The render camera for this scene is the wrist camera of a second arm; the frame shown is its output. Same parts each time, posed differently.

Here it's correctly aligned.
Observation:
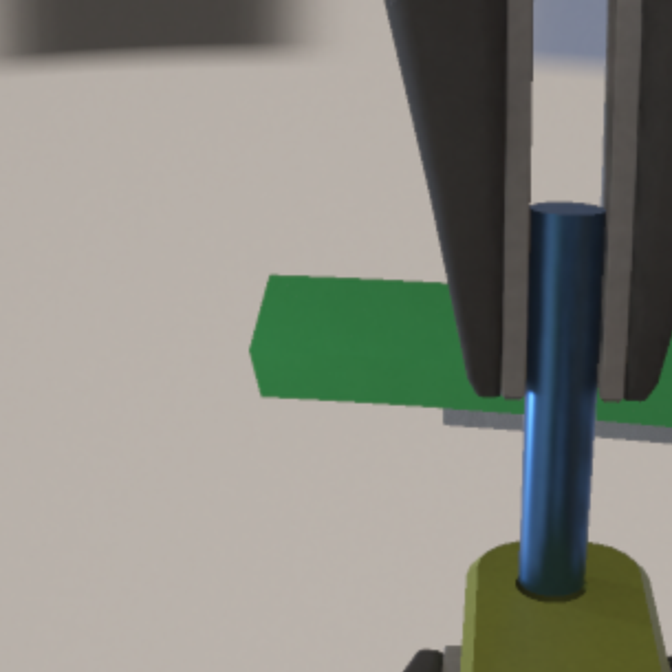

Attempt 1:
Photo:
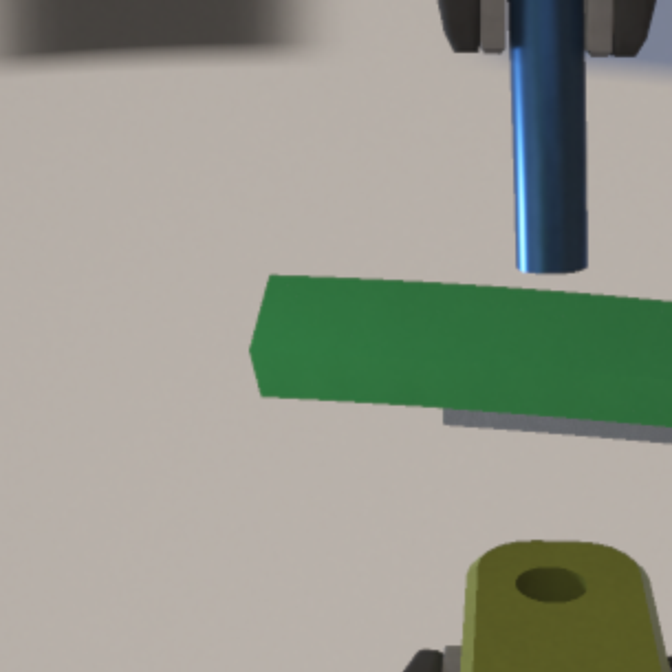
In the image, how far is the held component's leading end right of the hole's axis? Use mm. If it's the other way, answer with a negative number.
-1.0
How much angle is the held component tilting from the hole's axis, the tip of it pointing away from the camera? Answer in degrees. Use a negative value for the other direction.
1
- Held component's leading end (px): (552, 265)
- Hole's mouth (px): (551, 584)
